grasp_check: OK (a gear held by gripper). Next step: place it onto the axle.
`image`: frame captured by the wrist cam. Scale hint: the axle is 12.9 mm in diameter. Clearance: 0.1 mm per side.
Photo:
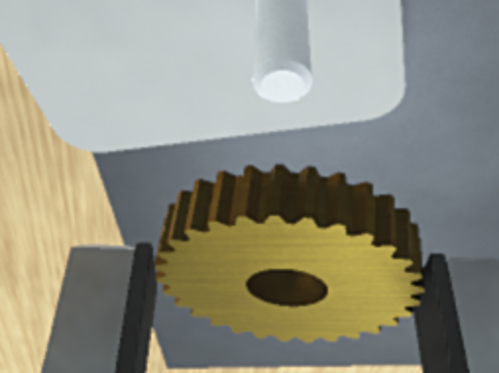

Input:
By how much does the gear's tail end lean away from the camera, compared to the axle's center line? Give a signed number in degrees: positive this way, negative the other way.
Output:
3
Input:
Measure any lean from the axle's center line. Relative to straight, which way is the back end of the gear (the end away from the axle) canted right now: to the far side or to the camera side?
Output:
Far side
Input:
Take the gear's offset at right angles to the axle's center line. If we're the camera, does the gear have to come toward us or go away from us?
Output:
away from us
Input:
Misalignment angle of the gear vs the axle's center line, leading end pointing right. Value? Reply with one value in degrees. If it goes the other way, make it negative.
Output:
5
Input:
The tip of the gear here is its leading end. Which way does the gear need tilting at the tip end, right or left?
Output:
Left
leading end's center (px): (290, 240)
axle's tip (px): (282, 86)
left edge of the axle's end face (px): (260, 87)
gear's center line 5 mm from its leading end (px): (288, 267)
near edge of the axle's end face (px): (282, 70)
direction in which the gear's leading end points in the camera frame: [0.09, -0.75, 0.65]
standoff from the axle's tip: 42 mm
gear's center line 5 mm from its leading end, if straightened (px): (291, 266)
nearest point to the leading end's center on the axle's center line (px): (285, 256)
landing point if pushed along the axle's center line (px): (286, 69)
